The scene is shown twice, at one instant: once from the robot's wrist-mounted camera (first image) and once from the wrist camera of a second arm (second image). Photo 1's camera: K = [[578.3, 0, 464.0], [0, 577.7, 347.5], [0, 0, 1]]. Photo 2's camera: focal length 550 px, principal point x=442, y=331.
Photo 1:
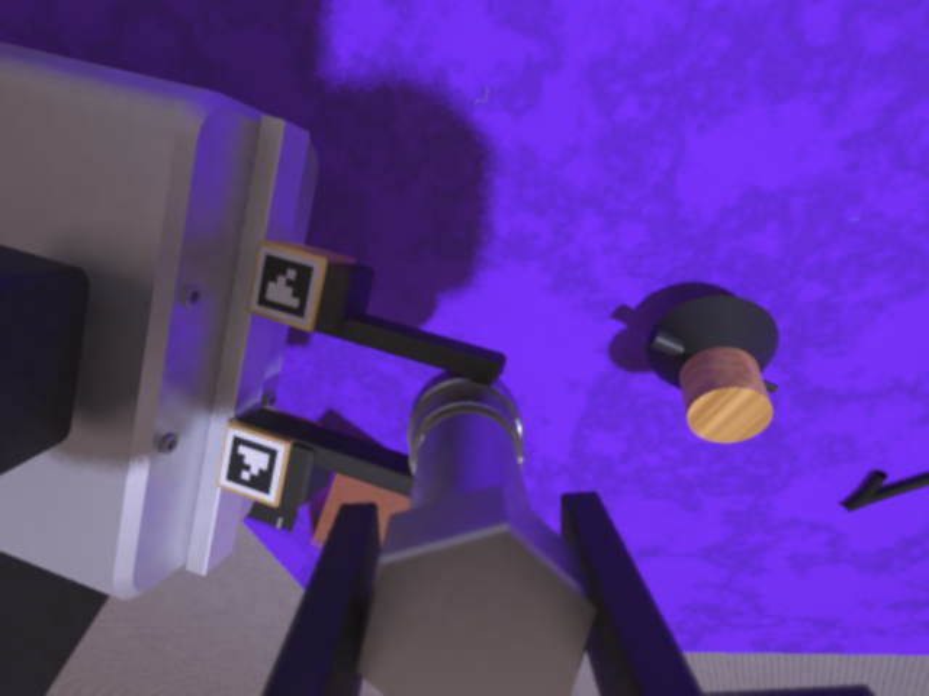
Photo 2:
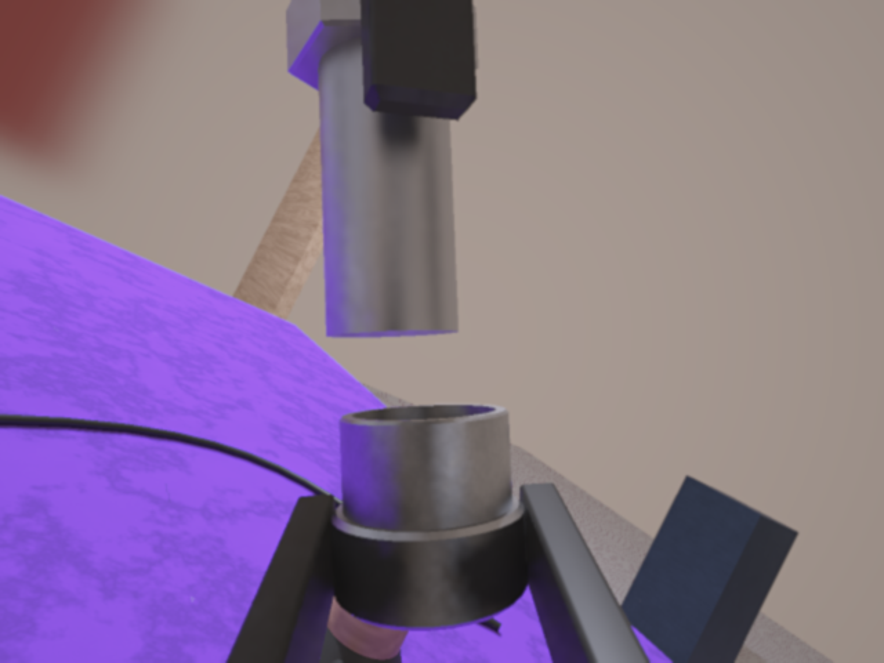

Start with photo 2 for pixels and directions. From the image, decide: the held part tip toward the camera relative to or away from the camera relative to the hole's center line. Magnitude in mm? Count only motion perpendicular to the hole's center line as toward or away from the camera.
Toward, 1.0 mm
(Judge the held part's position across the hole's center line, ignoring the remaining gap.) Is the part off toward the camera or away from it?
toward
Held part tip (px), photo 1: x=467, y=460
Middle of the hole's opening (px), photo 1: x=466, y=457
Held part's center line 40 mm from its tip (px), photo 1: x=473, y=597
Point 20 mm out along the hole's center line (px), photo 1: x=468, y=503
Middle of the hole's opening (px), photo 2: x=424, y=411
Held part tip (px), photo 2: x=393, y=334
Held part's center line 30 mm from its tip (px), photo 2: x=385, y=122
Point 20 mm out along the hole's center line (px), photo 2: x=418, y=270
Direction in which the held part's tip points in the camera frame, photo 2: [0.04, 1.00, -0.05]
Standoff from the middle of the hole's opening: 11.0 mm
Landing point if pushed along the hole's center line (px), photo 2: x=396, y=413
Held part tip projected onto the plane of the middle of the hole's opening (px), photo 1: x=466, y=439
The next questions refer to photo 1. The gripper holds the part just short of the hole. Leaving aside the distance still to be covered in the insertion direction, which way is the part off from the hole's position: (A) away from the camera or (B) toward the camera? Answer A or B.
B
